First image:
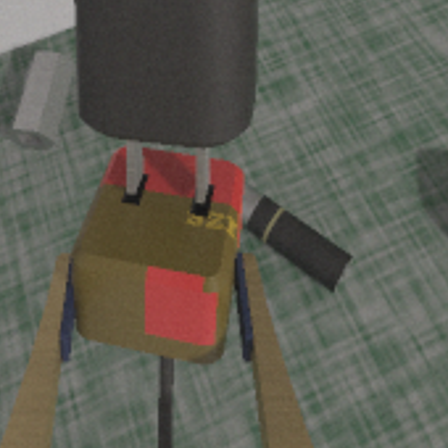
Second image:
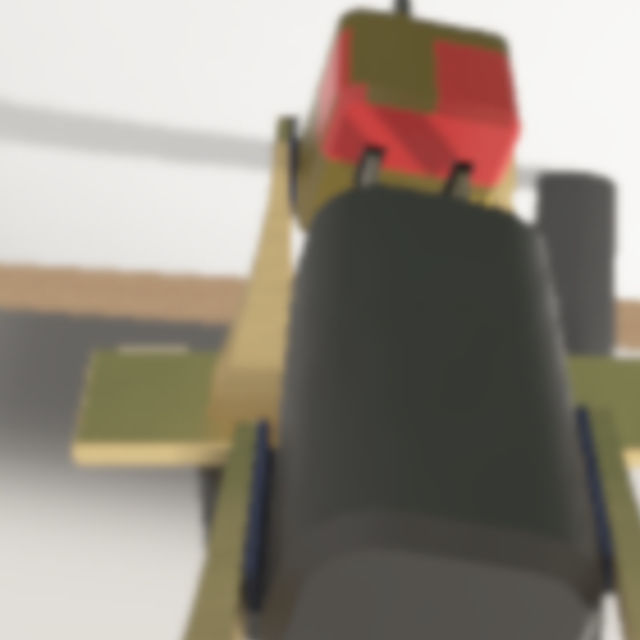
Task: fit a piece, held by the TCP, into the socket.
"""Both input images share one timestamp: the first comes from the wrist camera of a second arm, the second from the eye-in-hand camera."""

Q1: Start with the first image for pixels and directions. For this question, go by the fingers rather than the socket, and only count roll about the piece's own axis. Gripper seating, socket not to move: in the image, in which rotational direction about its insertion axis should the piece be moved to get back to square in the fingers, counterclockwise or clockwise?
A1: Counterclockwise

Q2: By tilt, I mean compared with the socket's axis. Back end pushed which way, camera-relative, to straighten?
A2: Toward the camera.

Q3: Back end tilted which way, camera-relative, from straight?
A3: Away from the camera.

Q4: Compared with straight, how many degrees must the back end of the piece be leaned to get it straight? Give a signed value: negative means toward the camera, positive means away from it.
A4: -8°
